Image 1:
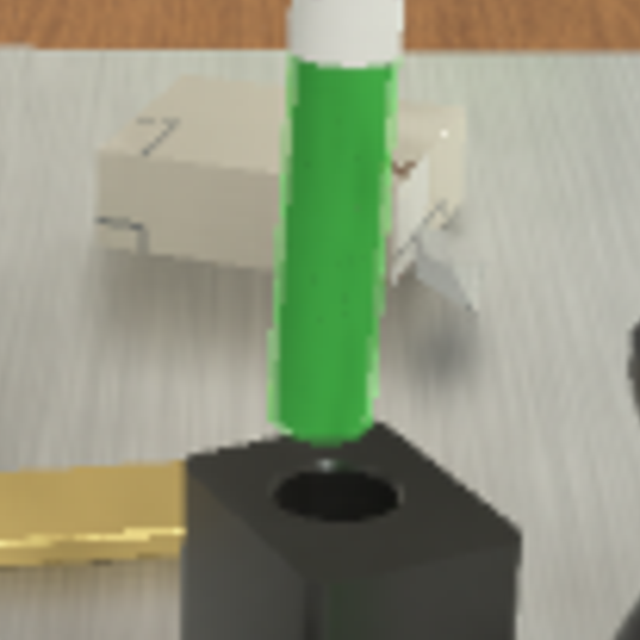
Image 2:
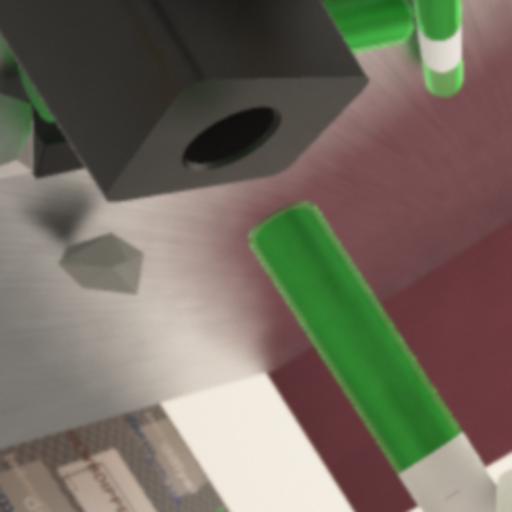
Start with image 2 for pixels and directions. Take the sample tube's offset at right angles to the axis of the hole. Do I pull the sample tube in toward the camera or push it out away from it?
Pull it in toward the camera, 9 mm.
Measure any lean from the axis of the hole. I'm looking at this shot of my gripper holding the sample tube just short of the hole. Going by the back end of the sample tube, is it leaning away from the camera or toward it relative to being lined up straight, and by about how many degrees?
Toward the camera, 3.4°
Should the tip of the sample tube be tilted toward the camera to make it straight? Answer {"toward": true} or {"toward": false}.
{"toward": true}
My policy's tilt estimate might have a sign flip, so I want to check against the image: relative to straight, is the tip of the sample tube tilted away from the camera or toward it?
The tip is tilted away from the camera.
